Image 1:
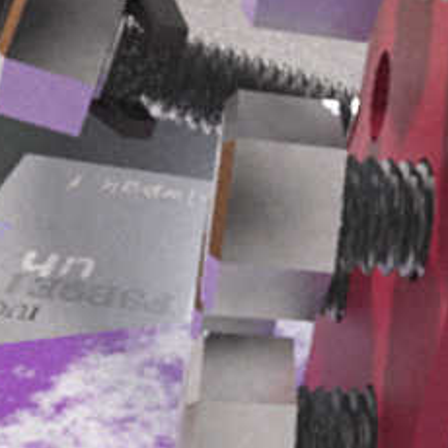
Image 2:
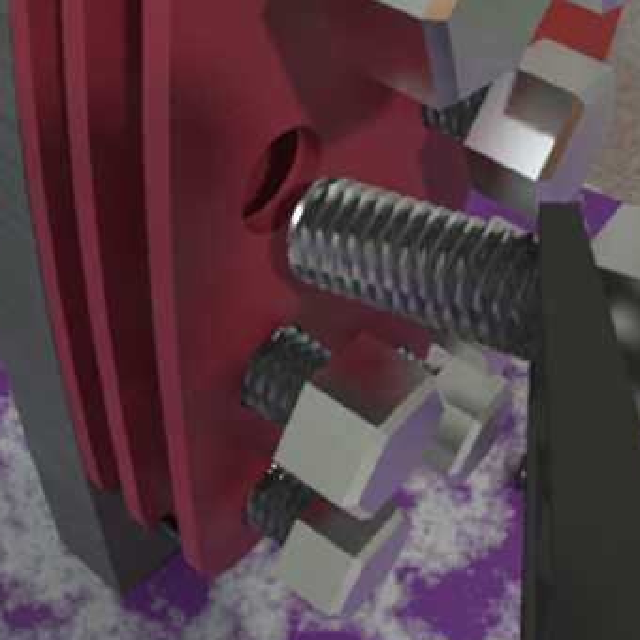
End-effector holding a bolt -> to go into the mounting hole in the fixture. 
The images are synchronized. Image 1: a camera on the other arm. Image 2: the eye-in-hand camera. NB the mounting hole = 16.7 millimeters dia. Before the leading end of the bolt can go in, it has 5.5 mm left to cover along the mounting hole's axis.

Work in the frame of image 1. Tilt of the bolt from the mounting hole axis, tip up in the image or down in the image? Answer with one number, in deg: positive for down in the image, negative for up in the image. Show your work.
Tip at (344, 130)
50 mm back along its center line: (56, 35)
If it were straight, that would be at (46, 94)
The difference has a component of 59.7 px up in the image
At about 6.16 px/mm, that's 59.7 / 6.16 = 9.7 mm
Its tail end leans asin(9.7 / 50) = 11° that way, so its tip points down in the image
So: 11
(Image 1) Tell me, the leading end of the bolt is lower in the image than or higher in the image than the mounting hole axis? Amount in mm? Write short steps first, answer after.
Tip at (344, 130), mounting hole at (379, 96)
Gap along the axis ≈ 5.5 mm
Pushed straight in, it lands at (374, 133)
Its miss has a component of 37.8 px down in the image
Scale that way ≈ 5.63 px/mm
Offset = 37.8 / 5.63 = 6.7 mm
So: 6.7 mm lower
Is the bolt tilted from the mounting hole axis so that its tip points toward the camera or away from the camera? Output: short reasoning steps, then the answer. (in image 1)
If it were straight, the bolt would be seen about 81° from end-on
It's seen about 75° from end-on
Its tail end leans 81 - 75 = 6° toward the camera, so its tip points away from the camera
So: away
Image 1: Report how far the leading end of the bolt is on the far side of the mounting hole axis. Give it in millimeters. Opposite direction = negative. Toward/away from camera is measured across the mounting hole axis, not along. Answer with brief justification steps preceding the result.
Image 1: tip at (344, 130), mounting hole at (379, 96)
Image 2: tip at (318, 227), mounting hole at (283, 180)
Let g be the gap along the axis, d the offset away from image 1's camera, and s the offset downward in image 1
s ≈ 6.7 mm
In image 1 it looks 5.5 mm out along the axis: 0.98 g + 0.18 d = 5.5
In image 2 it looks 3.2 mm across the axis (down is positive): 0.91 d + 0.41 s = 3.2
Solving: g = 5.5 mm, d = 0.5 mm
So: 0.5
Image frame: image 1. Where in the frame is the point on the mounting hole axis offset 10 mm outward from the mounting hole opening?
(323, 89)
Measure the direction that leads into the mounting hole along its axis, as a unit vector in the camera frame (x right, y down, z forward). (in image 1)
[0.97, 0.13, 0.21]
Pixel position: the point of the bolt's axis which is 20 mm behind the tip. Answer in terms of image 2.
(438, 267)
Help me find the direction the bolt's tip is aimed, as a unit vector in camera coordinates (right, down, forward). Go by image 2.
[-0.89, -0.26, 0.38]
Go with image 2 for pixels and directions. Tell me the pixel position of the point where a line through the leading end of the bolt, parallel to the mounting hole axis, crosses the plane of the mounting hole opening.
(290, 210)
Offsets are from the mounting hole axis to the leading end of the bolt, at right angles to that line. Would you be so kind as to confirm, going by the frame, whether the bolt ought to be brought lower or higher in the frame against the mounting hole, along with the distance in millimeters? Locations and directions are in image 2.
Higher, 3.1 mm
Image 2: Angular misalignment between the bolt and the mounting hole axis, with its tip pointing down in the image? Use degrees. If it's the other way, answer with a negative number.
10
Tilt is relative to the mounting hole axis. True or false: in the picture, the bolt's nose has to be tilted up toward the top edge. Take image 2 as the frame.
True
